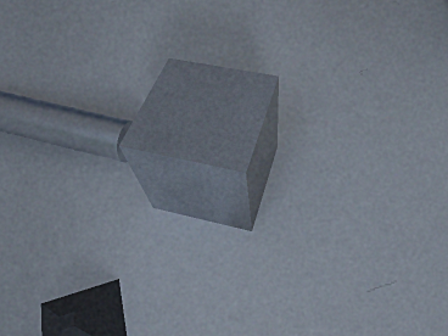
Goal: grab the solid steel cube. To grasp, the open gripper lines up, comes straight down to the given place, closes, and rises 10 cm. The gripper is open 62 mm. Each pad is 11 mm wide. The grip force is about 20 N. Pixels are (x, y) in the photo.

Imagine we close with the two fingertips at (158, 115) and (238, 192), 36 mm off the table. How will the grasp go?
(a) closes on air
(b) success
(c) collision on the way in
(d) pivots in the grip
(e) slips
c
